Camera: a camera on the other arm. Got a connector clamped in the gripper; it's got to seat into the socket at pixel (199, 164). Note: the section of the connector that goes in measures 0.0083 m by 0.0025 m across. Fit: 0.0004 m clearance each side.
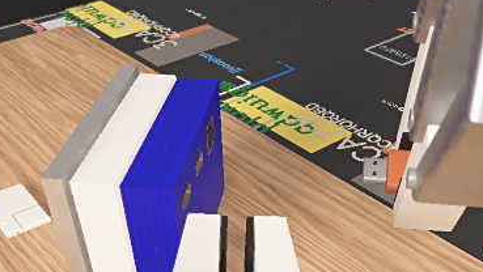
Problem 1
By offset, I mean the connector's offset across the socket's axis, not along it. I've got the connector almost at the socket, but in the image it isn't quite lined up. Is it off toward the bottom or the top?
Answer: top
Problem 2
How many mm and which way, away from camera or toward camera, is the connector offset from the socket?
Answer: 7.4 mm away from the camera.
